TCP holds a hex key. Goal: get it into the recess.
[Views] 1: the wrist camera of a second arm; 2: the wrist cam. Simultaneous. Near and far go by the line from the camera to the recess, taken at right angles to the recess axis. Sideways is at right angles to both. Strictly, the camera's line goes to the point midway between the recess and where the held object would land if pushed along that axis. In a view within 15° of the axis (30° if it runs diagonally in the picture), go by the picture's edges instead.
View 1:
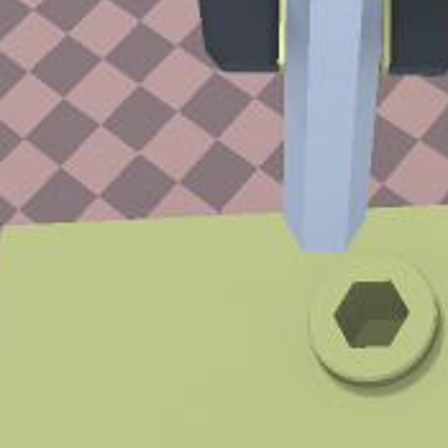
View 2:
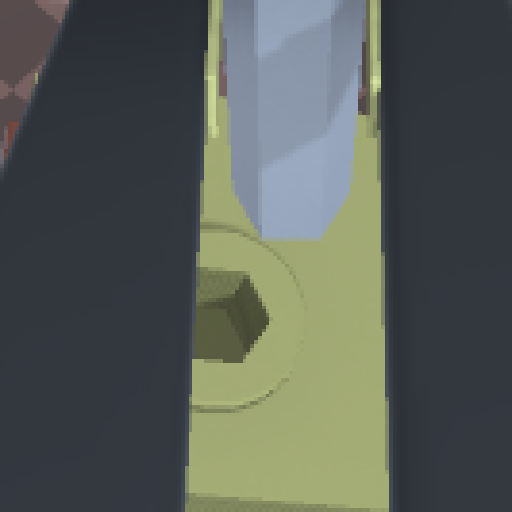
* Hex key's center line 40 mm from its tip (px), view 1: (334, 15)
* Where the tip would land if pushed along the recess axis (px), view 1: (363, 327)

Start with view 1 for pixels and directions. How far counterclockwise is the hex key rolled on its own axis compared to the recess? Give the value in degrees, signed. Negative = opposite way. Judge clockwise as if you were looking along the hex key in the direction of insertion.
2
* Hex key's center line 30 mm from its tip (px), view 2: (293, 42)
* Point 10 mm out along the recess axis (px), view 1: (358, 278)
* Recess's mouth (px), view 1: (371, 313)
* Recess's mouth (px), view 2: (217, 314)
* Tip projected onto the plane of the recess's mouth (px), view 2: (228, 297)
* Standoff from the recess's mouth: 28.2 mm
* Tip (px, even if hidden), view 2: (291, 192)
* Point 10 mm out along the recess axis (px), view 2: (237, 281)

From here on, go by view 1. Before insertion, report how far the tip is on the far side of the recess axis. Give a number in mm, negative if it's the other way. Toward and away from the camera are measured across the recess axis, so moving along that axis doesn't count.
-1.3

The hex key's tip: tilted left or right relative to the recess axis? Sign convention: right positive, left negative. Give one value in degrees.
-11
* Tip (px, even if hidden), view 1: (324, 220)

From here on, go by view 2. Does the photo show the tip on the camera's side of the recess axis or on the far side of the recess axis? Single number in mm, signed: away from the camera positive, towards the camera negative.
1.9

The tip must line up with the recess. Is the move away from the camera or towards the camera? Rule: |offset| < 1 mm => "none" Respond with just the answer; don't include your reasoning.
Towards
